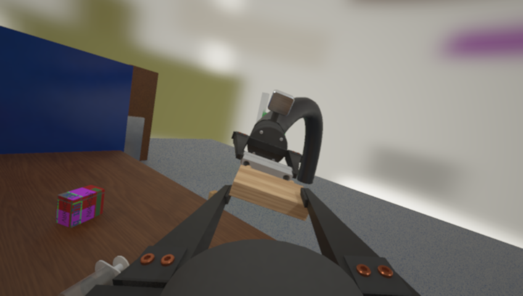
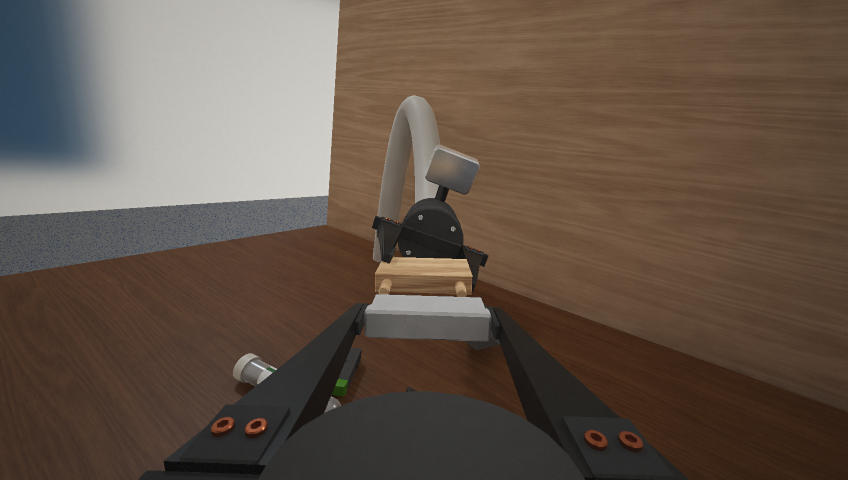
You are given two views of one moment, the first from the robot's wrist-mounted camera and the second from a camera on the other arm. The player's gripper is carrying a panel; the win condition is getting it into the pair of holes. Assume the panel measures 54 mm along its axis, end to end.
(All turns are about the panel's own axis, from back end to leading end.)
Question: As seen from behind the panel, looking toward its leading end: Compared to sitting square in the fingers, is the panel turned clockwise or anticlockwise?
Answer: clockwise
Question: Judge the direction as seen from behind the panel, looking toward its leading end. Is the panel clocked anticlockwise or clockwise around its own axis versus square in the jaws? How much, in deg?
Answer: clockwise, 18°
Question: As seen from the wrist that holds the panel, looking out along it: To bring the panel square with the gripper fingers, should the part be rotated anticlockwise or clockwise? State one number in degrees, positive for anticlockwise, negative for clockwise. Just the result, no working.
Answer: 18
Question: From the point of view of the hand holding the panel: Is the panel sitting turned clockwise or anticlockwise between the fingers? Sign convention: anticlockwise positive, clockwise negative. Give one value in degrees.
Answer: -18
